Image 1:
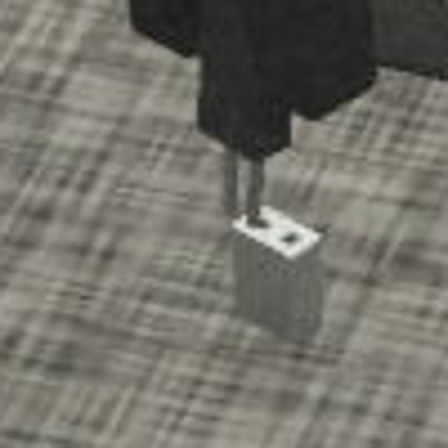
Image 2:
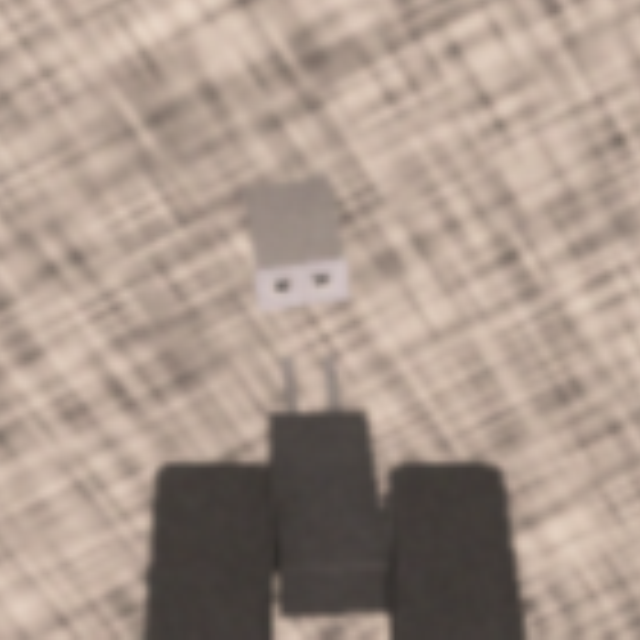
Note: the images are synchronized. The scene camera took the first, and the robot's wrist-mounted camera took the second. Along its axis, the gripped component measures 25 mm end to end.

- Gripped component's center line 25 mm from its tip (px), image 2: (335, 593)
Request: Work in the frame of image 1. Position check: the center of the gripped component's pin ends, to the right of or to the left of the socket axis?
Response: Left
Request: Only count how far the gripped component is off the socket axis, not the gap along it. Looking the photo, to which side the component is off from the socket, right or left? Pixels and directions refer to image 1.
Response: Left
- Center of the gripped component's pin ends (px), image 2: (308, 360)
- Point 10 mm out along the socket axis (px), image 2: (316, 373)
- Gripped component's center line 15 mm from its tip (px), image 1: (245, 81)
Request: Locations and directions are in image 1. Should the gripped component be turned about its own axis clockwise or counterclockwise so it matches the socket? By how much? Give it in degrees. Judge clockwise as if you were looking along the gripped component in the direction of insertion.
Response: Counterclockwise, 6°
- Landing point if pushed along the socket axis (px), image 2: (302, 326)
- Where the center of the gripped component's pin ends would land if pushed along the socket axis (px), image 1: (243, 251)
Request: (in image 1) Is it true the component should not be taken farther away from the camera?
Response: No
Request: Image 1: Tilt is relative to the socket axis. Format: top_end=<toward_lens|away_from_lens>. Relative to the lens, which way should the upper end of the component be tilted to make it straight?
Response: top_end=toward_lens
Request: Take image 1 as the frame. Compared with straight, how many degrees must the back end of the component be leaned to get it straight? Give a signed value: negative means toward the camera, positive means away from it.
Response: -6°
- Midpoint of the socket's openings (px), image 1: (276, 230)
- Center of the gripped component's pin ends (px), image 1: (241, 218)
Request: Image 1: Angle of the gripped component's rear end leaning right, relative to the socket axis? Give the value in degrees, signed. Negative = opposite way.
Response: +3
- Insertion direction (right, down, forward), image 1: [0.03, 0.84, 0.54]
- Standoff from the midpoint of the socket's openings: 4.0 mm
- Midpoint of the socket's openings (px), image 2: (302, 284)
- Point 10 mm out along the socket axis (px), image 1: (273, 146)
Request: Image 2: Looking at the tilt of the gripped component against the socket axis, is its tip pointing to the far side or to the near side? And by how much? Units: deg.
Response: Far side, 6°
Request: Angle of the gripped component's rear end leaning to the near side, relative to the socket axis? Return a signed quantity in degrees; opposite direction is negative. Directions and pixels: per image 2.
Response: +6
